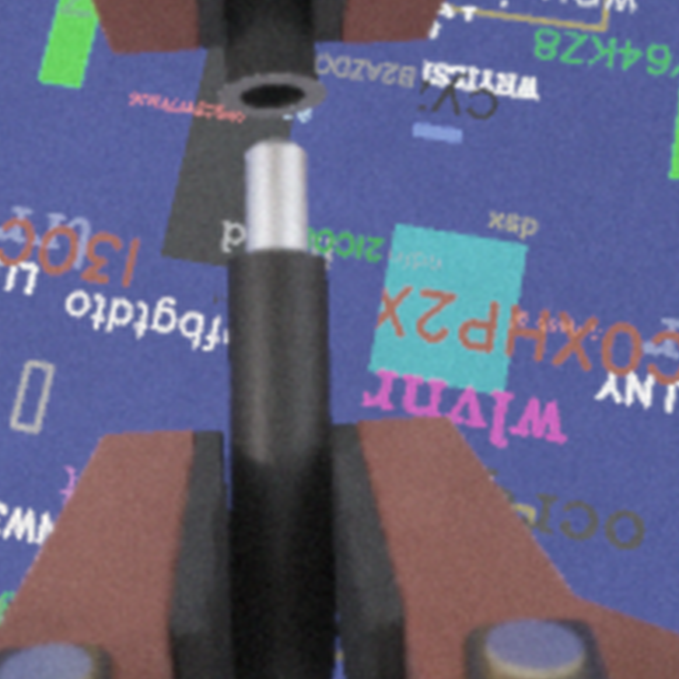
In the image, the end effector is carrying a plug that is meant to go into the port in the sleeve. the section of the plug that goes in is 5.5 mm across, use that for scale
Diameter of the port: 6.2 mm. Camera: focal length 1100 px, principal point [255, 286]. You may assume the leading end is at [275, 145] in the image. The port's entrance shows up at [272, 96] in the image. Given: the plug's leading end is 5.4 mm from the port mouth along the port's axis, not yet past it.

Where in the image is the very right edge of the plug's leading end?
[296, 145]
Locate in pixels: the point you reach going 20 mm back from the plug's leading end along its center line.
[279, 362]
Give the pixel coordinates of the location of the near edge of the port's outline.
[271, 82]
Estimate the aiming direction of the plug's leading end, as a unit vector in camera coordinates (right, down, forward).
[-0.01, -0.98, 0.21]
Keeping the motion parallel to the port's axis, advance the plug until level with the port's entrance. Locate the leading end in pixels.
[272, 90]
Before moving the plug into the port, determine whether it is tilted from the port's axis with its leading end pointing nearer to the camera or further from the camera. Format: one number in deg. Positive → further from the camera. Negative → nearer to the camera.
0
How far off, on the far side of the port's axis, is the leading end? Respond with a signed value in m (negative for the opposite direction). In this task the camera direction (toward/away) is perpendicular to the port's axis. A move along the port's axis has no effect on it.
-0.0013
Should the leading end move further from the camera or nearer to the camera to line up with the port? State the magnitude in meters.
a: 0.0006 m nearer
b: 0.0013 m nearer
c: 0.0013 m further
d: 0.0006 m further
c
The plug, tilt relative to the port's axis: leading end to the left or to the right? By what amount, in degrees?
2 degrees right
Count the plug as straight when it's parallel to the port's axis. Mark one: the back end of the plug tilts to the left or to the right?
left
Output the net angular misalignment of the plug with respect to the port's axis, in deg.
2
